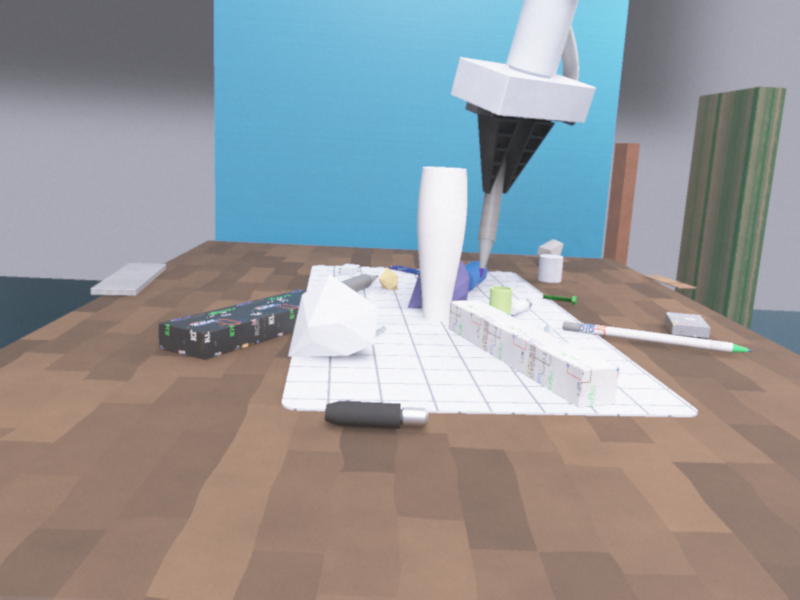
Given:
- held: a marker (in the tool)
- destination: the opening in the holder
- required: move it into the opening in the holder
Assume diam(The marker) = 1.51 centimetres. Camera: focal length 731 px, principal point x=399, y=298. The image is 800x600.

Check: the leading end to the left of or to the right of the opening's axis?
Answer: Left

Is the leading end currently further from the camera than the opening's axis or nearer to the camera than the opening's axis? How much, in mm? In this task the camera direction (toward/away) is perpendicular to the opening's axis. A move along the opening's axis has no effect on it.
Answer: Unclear from this view: probably between 3 mm nearer and 17 mm further. I'd look again from closer, or from another side.

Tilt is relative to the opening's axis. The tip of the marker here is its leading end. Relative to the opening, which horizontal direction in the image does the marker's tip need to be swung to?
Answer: Right

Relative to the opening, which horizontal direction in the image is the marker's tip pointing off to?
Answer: Left

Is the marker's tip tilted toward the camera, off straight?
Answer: Yes.

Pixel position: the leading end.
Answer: x=480, y=277

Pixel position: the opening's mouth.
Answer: x=501, y=288

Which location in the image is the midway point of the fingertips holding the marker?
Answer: x=494, y=192

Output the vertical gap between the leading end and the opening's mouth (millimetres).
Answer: 7

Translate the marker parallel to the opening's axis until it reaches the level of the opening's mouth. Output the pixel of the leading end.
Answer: x=480, y=285

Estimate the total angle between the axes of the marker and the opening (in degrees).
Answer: 17
